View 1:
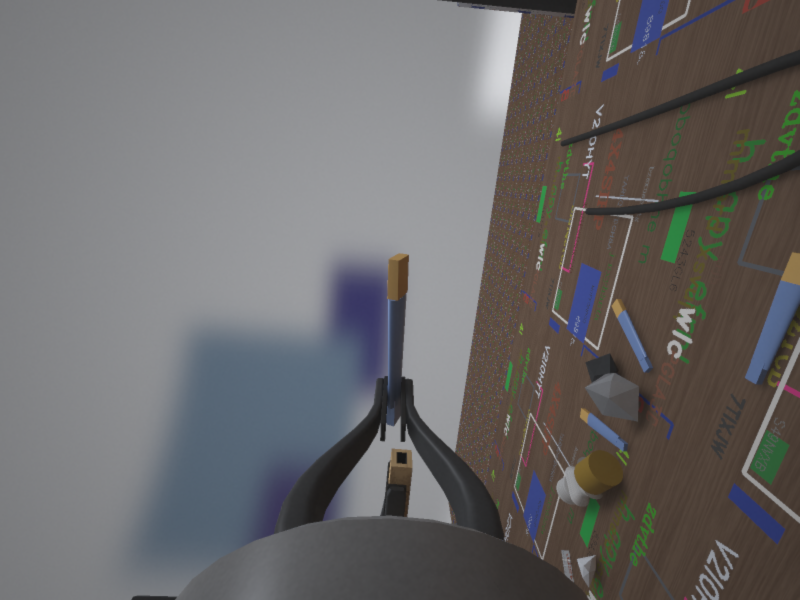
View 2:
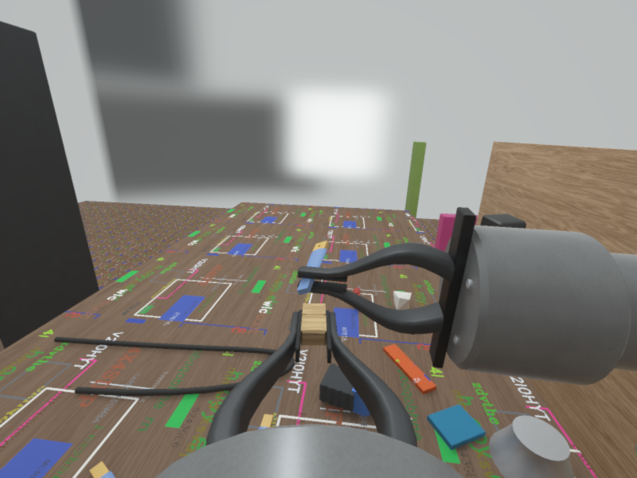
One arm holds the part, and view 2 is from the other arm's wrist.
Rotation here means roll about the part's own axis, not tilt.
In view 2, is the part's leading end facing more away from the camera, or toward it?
toward
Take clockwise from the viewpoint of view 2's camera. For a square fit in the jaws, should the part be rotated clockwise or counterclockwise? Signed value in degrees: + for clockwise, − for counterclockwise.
22
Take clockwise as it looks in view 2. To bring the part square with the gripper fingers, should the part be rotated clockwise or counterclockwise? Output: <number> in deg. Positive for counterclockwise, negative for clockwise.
-22
